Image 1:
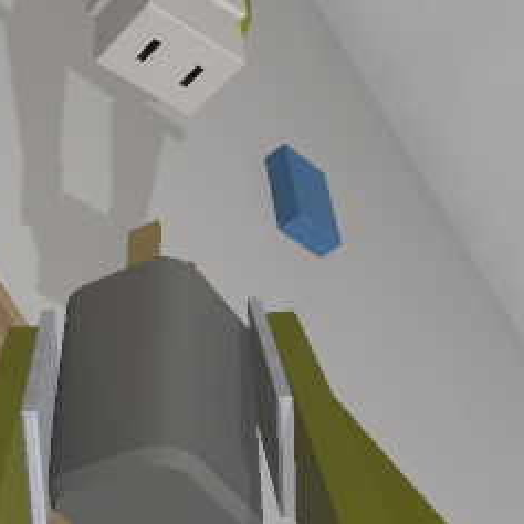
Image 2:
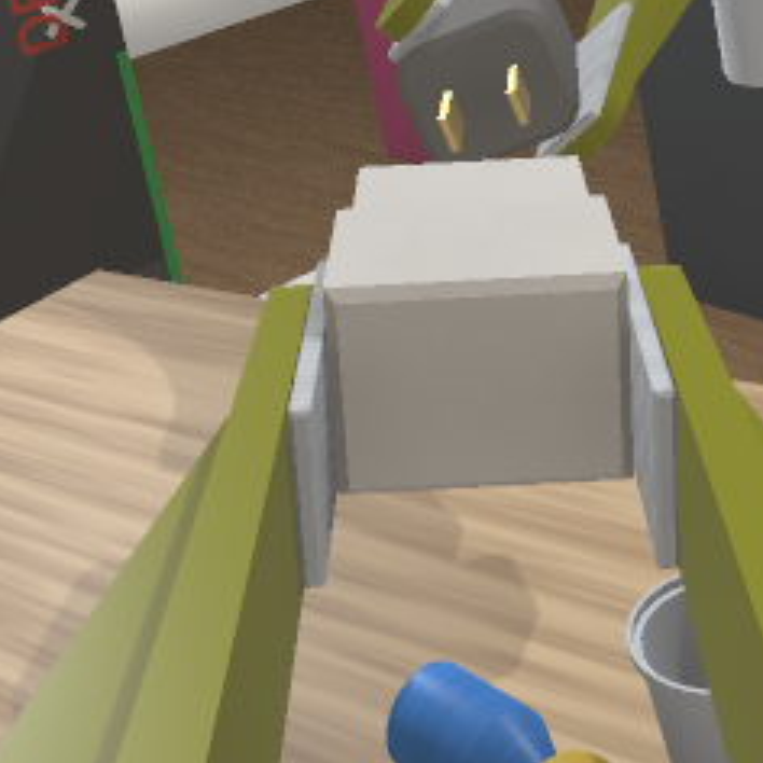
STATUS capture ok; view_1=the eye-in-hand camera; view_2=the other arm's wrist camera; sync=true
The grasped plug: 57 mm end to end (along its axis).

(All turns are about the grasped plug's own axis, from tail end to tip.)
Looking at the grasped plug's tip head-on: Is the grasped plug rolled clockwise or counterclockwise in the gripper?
Clockwise
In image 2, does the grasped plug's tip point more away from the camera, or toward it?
Toward
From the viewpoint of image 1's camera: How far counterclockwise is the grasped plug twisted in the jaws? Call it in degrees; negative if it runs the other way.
30
